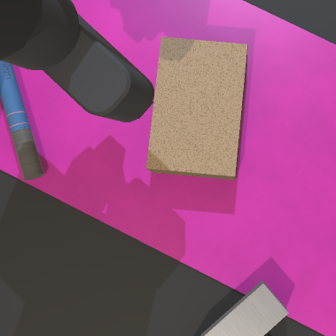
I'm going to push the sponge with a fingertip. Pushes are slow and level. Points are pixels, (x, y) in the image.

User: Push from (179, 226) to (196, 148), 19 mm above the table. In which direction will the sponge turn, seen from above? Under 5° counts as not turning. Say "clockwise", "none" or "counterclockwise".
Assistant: none
